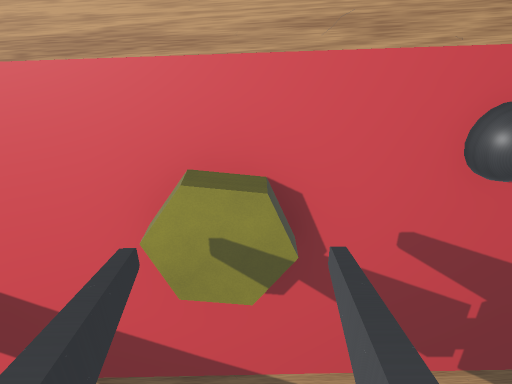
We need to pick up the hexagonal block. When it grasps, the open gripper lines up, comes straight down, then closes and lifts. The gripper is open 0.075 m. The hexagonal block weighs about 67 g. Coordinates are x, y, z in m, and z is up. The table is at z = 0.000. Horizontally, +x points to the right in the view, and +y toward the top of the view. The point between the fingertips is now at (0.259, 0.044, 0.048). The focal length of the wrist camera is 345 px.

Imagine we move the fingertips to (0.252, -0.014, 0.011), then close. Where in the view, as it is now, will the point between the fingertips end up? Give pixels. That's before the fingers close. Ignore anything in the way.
(227, 301)

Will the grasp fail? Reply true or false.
true
